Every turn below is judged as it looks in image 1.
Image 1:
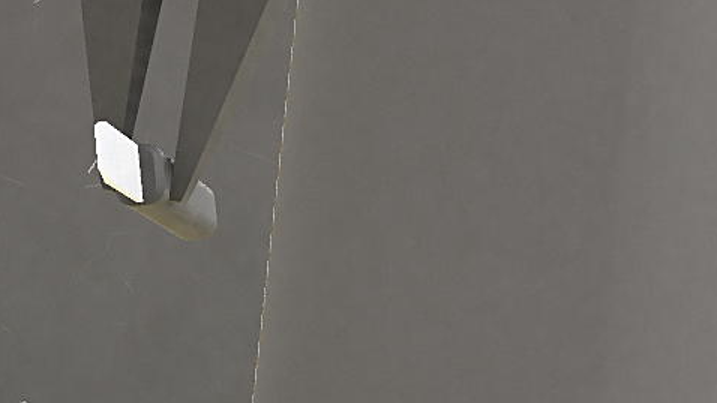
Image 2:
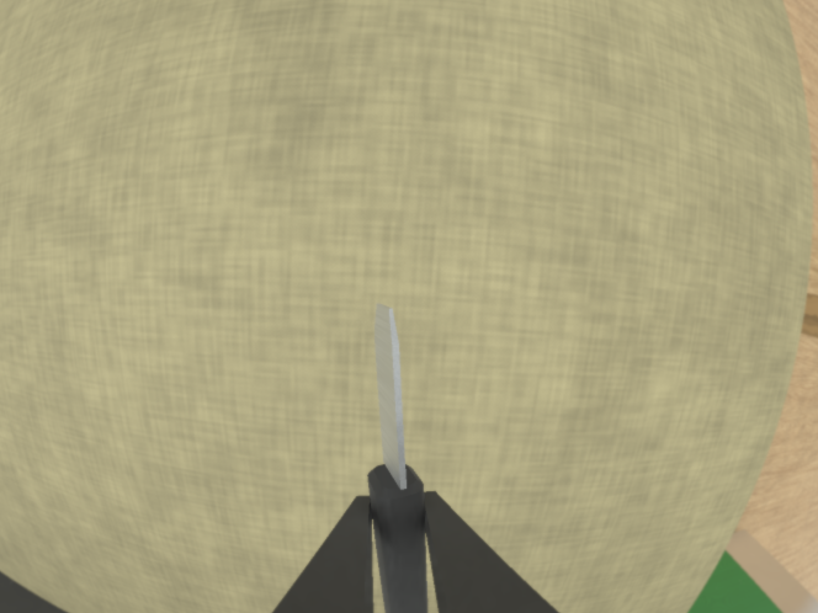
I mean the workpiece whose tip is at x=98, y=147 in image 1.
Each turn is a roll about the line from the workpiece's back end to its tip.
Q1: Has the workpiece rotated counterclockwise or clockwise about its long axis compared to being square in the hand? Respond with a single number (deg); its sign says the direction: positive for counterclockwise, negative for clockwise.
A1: +16
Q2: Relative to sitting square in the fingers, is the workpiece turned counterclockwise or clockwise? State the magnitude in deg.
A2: Counterclockwise, 16°
